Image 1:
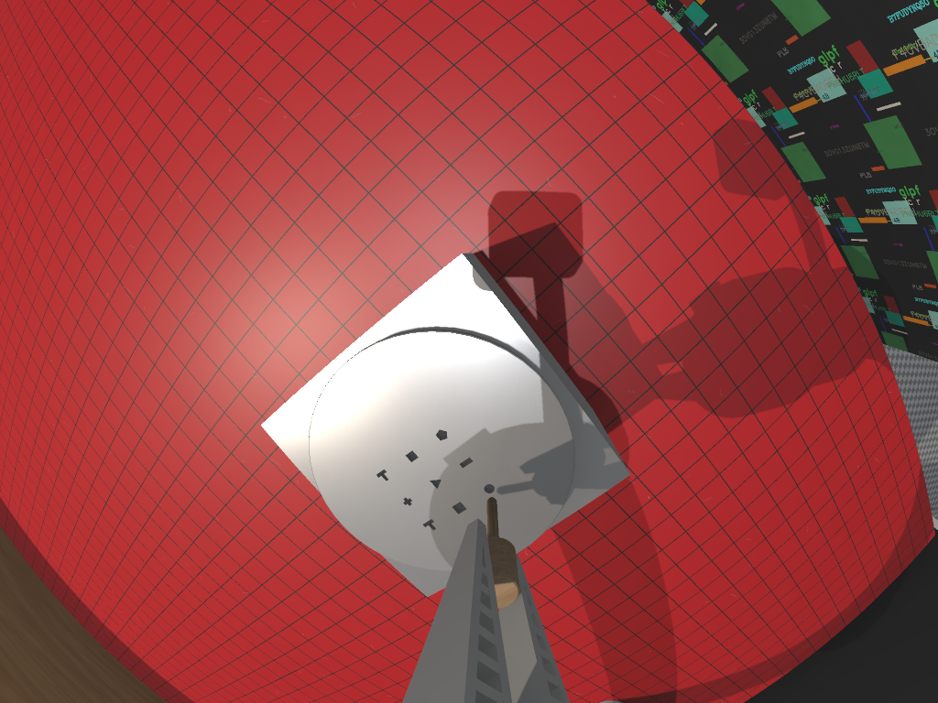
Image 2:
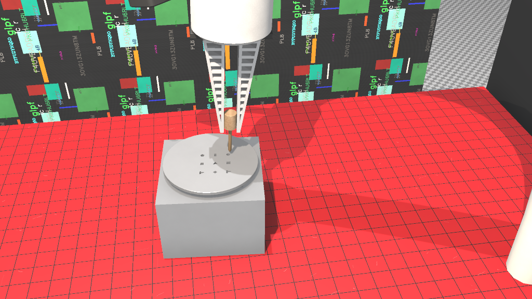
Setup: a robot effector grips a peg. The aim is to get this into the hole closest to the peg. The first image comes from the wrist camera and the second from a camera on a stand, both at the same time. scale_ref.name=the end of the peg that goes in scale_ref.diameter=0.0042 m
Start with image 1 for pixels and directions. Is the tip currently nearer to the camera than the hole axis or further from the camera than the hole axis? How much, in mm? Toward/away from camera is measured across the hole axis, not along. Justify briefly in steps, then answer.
Image 1: tip at [491, 498], hole at [489, 488]
Image 2: tip at [229, 151], hole at [228, 154]
Let g be the gap along the axis, d the offset away from image 1's camera, and s the offset to the right in image 1
s ≈ 1.1 mm
In image 1 it looks 4.1 mm out along the axis: 0.5 g + 0.87 d = 4.1
In image 2 it looks 3.8 mm out along the axis: 0.79 g - 0.39 d + 0.47 s = 3.8
Solving: g = 5.0 mm, d = 1.8 mm
=> further, 1.8 mm
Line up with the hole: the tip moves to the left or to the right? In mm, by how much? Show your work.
Tip at [491, 498], hole at [489, 488]
Gap along the axis ≈ 5.0 mm
Pushed straight in, it lands at [491, 492]
Its miss has a component of 2.6 px to the right
Scale that way ≈ 2.36 px/mm
Offset = 2.6 / 2.36 = 1.1 mm
=> left, 1.1 mm
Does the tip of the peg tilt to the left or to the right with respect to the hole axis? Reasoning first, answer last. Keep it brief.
Tip at [491, 498]
50 mm back along its center line: [494, 580]
If it were straight, that would be at [489, 577]
The difference has a component of 5.1 px to the right
At about 3.14 px/mm, that's 5.1 / 3.14 = 1.6 mm
Its tail end leans asin(1.6 / 50) = 2° that way, so its tip points to the left
=> left
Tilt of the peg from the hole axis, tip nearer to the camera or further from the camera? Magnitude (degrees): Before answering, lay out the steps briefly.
If it were straight, the peg would be seen about 31° from end-on
It's seen about 33° from end-on
Its tail end leans 33 - 31 = 2° further from the camera, so its tip points nearer to the camera
=> nearer, 2 deg
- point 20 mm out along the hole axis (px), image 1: [488, 514]
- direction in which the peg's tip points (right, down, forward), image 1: [0.01, -0.25, 0.97]
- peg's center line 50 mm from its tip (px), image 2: [230, 116]
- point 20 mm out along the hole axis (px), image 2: [227, 141]
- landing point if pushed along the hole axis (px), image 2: [229, 154]
